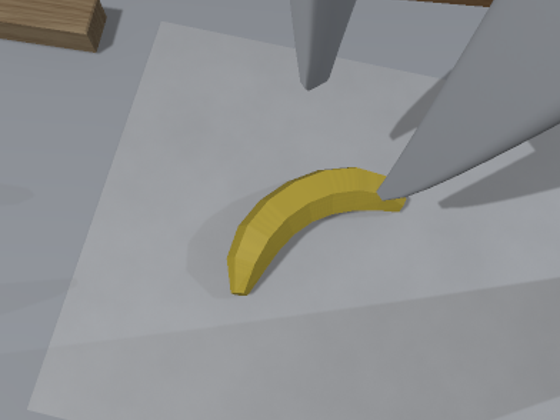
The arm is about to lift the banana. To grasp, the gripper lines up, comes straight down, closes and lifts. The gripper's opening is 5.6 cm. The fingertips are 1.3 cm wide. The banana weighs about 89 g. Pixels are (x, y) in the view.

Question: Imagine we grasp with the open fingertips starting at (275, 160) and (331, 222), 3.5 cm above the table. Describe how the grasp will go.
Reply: The fingers miss it, and close on air.
